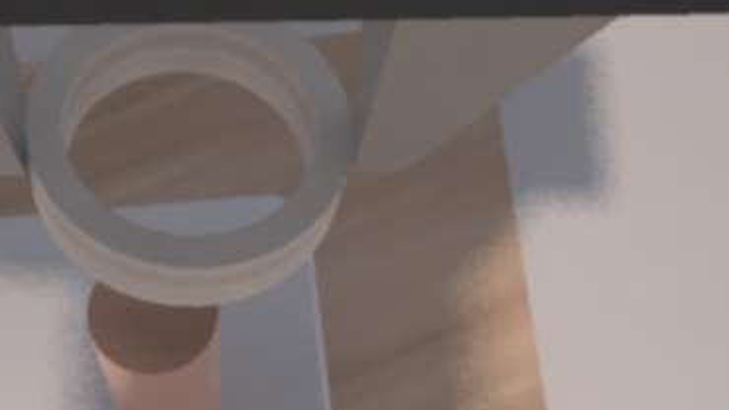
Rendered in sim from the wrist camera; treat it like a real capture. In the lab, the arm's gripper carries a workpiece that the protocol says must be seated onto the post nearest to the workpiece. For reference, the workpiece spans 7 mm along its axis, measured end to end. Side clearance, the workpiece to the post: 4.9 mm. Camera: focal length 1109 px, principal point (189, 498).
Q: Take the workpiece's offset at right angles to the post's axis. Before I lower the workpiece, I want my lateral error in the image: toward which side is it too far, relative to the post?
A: The right.

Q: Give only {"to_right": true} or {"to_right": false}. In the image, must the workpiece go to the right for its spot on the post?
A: {"to_right": false}

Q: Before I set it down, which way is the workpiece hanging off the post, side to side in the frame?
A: Right

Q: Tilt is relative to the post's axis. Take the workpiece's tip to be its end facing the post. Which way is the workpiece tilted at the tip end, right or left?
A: Left

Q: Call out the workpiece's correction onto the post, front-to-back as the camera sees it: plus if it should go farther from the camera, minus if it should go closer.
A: -10 mm

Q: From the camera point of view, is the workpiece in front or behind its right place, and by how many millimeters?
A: Behind, 10 mm

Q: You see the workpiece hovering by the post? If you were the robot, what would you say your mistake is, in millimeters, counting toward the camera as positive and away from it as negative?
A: -10 mm

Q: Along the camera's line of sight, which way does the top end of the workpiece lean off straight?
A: Away from the camera

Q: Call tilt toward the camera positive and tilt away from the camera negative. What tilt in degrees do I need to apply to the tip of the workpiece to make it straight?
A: -5°

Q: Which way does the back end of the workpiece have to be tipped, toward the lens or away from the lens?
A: Toward the lens
